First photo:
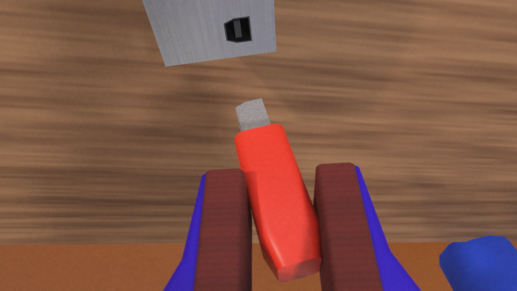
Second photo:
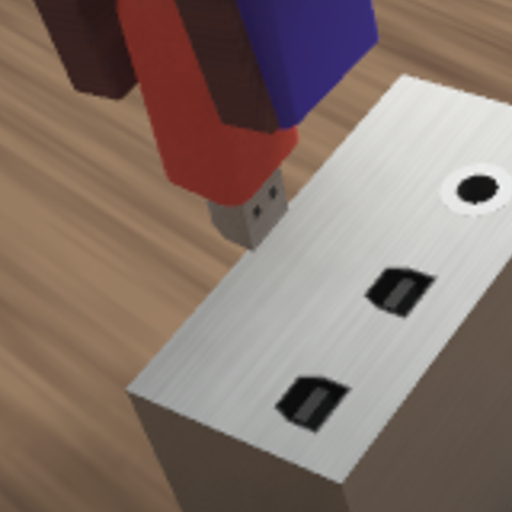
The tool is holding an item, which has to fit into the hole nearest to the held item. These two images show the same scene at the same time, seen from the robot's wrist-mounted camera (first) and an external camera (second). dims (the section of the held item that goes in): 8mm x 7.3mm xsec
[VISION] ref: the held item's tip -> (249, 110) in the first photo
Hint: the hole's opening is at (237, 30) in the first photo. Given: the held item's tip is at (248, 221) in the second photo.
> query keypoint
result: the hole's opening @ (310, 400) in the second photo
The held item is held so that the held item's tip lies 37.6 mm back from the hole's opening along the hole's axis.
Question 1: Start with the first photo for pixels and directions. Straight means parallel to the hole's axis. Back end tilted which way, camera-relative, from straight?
Away from the camera.
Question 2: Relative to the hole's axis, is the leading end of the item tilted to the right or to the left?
left
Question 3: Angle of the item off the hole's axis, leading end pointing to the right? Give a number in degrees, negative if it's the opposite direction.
-7
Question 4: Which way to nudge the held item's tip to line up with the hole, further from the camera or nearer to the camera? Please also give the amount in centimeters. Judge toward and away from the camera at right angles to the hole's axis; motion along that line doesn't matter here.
0.1 cm nearer
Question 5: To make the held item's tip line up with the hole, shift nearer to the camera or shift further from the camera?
nearer
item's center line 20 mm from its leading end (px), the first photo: (267, 170)
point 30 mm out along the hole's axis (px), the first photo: (246, 90)
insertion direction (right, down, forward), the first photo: [-0.12, -0.77, 0.63]
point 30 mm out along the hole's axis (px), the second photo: (264, 259)
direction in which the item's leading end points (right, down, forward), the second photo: [0.07, 0.57, 0.82]
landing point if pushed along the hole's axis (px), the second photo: (307, 403)
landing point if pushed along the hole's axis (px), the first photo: (238, 32)
